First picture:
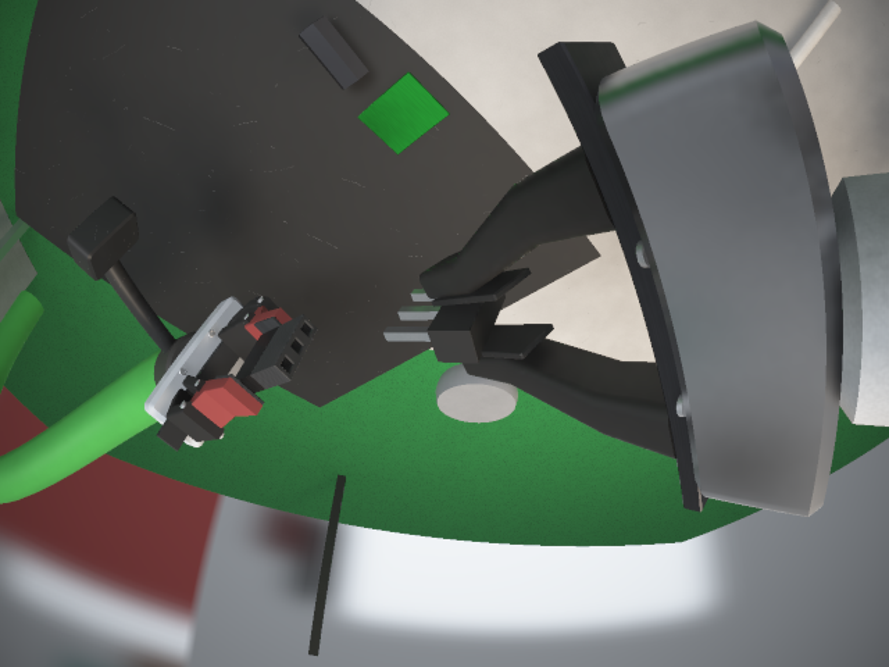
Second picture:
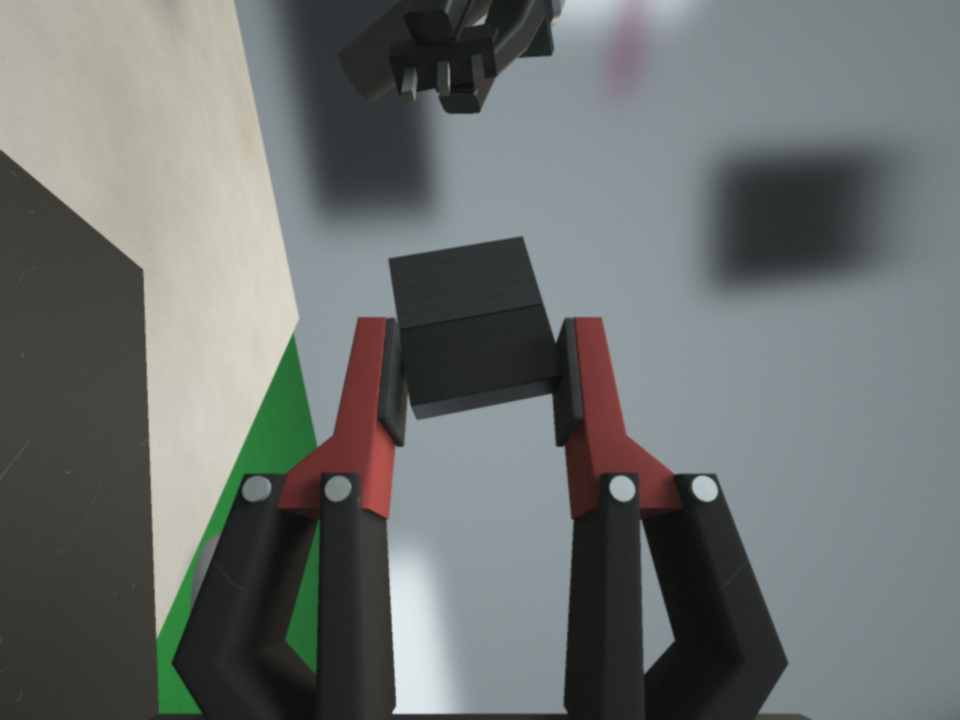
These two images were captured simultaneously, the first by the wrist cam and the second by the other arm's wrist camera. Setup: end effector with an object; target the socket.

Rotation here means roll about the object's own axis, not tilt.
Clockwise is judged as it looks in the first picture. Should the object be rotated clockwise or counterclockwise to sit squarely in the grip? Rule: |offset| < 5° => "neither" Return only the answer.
clockwise
